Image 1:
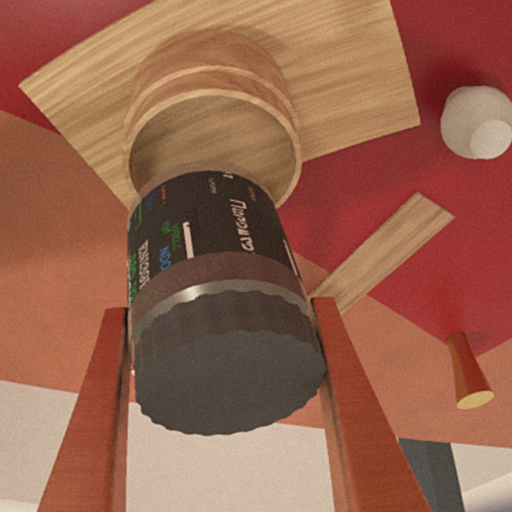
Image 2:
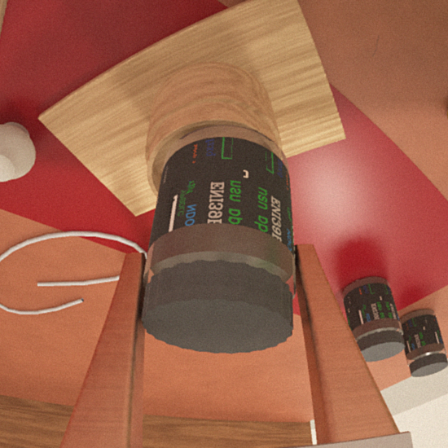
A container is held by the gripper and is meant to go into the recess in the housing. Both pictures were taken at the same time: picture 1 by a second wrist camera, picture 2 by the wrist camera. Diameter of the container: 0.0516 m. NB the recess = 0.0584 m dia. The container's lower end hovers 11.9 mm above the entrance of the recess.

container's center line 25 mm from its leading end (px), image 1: (209, 267)
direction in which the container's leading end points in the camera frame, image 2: [0.05, -0.90, 0.44]
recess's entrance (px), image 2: (214, 175)
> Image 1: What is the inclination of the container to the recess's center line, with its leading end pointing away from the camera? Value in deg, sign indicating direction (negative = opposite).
5
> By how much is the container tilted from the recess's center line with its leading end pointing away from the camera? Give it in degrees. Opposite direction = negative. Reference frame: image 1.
5
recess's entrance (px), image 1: (212, 168)
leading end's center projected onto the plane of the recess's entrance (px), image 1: (200, 198)
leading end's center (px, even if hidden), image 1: (201, 220)
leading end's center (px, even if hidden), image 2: (226, 169)
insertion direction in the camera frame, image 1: [-0.04, -0.86, 0.51]
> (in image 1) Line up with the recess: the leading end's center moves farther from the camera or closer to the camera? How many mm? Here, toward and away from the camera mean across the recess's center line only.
14 mm closer
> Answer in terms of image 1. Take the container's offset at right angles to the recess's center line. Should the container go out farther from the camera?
No
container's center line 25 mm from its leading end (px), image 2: (223, 216)
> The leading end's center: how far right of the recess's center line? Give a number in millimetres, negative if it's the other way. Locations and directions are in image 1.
-5
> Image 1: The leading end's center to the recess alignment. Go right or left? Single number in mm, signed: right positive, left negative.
5
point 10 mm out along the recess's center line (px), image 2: (215, 190)
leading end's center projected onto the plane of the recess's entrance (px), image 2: (225, 152)
